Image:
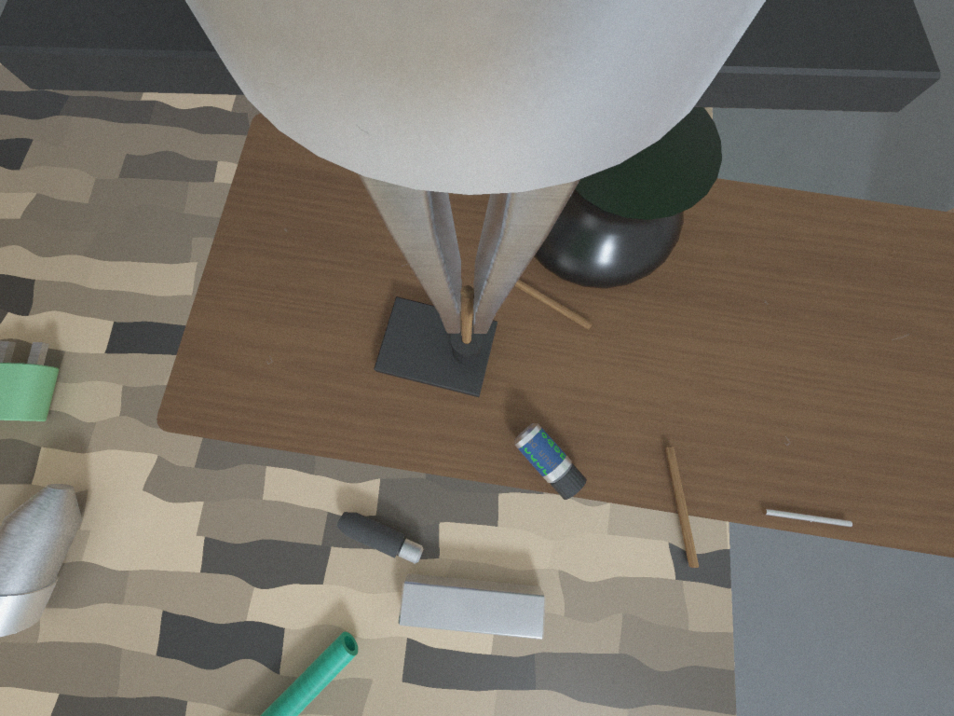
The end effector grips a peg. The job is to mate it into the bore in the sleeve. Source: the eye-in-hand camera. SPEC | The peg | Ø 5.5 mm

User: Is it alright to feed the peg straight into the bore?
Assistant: Yes. It's lined up and straight, so push it straight in.
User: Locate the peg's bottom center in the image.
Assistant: (466, 339)
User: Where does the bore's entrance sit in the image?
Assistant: (466, 339)
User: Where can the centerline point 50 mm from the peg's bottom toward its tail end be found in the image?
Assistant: (467, 311)
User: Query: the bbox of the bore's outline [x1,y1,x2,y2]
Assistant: [461, 334, 471, 343]
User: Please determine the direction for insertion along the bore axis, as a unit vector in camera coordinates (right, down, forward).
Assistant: [-0.02, 0.20, 0.98]
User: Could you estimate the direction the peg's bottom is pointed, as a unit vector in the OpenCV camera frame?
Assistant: [-0.02, 0.19, 0.98]
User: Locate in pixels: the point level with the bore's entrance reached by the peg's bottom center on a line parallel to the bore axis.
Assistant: (466, 339)
